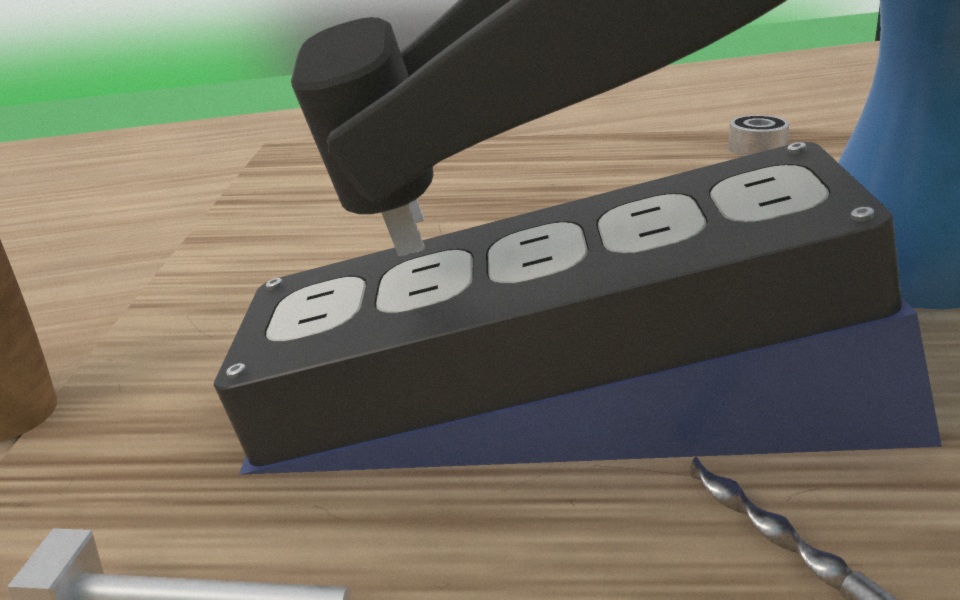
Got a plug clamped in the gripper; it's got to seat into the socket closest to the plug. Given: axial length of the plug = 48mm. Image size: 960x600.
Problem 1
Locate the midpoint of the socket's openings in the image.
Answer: [424, 279]
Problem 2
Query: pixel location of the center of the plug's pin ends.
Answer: [411, 237]
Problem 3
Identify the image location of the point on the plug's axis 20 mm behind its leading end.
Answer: [384, 165]
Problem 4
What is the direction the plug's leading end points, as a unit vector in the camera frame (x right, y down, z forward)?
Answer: [0.26, 0.77, 0.58]
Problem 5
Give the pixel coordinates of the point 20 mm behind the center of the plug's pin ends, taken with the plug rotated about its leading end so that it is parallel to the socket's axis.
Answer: [385, 158]
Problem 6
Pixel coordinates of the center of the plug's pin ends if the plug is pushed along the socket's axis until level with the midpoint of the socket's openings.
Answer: [422, 270]
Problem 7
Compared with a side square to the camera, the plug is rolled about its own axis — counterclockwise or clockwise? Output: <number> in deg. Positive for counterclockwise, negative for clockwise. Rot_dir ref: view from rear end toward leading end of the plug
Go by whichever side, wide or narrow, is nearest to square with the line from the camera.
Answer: -11
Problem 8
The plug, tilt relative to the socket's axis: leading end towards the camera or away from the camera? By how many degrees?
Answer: 10° away
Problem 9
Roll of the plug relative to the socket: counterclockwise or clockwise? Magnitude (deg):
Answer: 0°
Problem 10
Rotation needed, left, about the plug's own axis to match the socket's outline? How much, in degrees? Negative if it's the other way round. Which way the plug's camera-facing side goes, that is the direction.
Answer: 0
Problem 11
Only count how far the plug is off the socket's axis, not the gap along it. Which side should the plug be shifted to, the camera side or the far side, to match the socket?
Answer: The camera side, 5 mm.
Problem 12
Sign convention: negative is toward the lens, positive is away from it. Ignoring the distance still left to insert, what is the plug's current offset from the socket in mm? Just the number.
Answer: 5
